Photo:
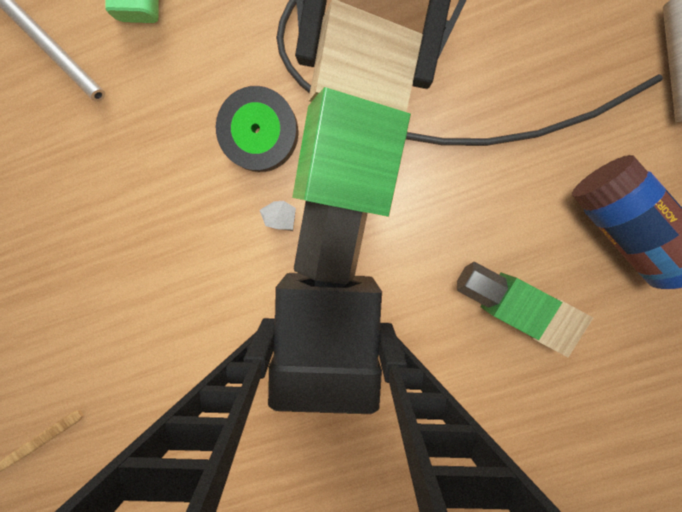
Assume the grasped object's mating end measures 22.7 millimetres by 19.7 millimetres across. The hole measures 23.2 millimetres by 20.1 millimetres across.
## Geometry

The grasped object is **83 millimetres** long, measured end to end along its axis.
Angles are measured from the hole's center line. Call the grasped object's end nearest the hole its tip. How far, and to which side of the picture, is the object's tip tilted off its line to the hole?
8.3° to the left
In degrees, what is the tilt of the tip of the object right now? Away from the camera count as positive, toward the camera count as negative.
+1.8°
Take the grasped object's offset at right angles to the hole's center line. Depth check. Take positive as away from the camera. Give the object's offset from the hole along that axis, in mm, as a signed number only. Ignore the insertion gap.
-3.6
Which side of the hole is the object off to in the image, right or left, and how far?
Left, 1.9 mm
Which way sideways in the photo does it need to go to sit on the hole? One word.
right
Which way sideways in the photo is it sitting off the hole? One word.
left
